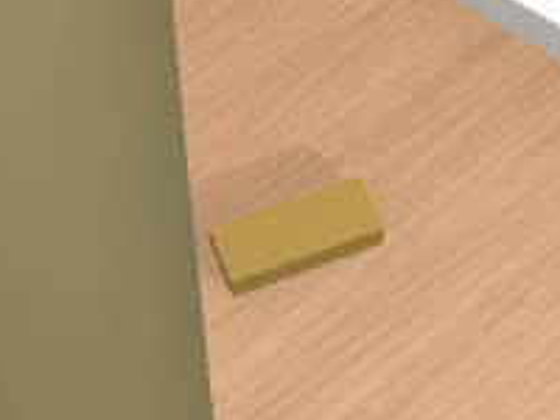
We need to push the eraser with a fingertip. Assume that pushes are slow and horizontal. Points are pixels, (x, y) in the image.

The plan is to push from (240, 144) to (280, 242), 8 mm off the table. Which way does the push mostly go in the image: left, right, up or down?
down

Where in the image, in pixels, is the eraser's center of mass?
(296, 235)

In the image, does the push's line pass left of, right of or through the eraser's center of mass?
Left of it

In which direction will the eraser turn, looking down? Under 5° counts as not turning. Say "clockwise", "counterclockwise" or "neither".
counterclockwise
